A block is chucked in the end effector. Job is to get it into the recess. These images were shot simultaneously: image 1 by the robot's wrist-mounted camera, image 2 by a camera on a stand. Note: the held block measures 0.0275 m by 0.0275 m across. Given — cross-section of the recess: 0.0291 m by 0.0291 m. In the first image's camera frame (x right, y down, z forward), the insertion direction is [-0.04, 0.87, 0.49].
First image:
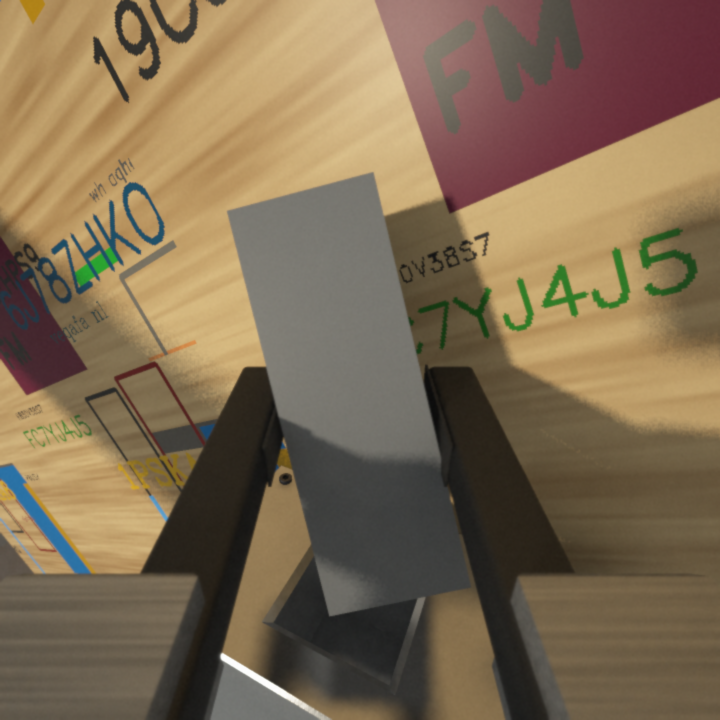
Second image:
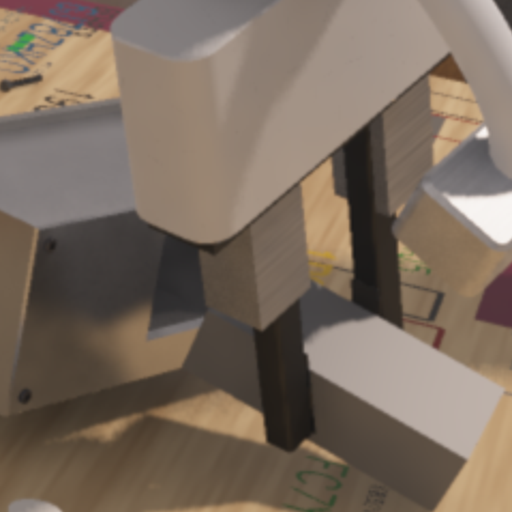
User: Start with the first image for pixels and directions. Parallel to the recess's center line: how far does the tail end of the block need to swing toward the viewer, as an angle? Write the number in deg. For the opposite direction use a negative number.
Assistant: 24
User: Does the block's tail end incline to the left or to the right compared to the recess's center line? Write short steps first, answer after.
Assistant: Leading end at (396, 561)
50 mm back along its center line: (343, 344)
If it were straight, that would be at (423, 368)
The difference has a component of 86.2 px to the left
At about 5.24 px/mm, that's 86.2 / 5.24 = 16.5 mm
Its tail end leans asin(16.5 / 50) = 19° that way, so its leading end points to the right
Final answer: left
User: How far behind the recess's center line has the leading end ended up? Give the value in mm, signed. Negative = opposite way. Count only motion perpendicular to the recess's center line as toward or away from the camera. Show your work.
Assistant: The first image: leading end at (396, 561), recess at (355, 589)
The second image: leading end at (215, 306), recess at (193, 278)
Let g be the gap along the axis, d the offset away from the first image's camera, and s the offset to the right in the first image
s ≈ 8.8 mm
In the first image it looks 6.1 mm out along the axis: 0.52 g + 0.85 d - 0.06 s = 6.1
In the second image it looks 8.6 mm out along the axis: 0.82 g + 0.38 d - 0.43 s = 8.6
Solving: g = 16.0 mm, d = -2.0 mm
Final answer: -2.0
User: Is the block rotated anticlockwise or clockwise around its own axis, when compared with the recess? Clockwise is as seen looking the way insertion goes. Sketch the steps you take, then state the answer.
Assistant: Across its leading end, its midline runs from (336, 574) to (456, 549)
Matched to the recess, that would run from (343, 559) to (456, 564)
So it's rolled about 24° anticlockwise
Final answer: anticlockwise
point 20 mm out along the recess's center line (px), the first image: (359, 536)
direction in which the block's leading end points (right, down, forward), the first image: [0.24, 0.97, 0.05]
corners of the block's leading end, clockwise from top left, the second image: (250, 244), (223, 302), (181, 367), (207, 310)
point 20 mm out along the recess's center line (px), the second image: (247, 304)
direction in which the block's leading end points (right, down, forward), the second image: [-0.85, -0.49, 0.18]
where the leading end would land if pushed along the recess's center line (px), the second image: (172, 285)
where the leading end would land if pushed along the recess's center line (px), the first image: (390, 603)
